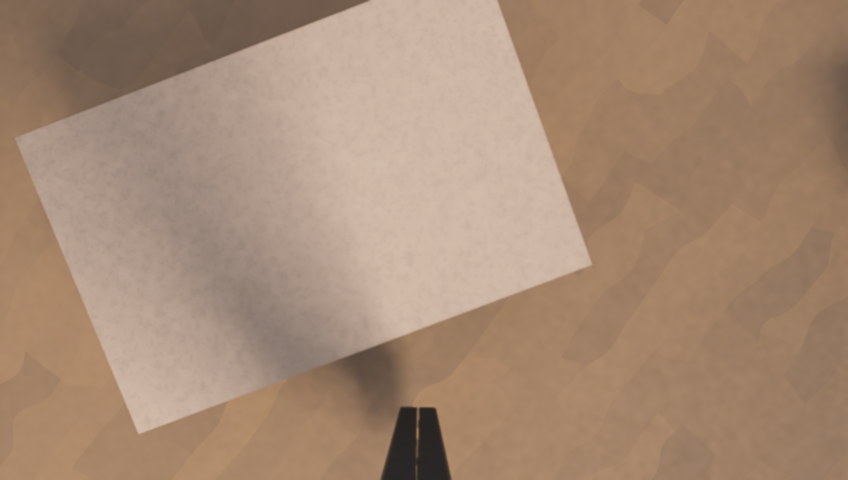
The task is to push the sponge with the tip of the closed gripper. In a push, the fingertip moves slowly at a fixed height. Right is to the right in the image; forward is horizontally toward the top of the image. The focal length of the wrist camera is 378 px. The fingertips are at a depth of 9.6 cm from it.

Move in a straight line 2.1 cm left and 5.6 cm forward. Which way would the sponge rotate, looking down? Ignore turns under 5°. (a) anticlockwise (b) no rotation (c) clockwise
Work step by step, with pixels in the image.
The push goes from (417, 448) to (333, 228).
In the image, it goes mostly up.
The center of mass is at (323, 205).
The push's line passes through the center of mass.
Pushing up, through the center of mass, slides it with almost no turn.
Answer: b

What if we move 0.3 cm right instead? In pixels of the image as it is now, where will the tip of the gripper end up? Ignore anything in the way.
(430, 448)
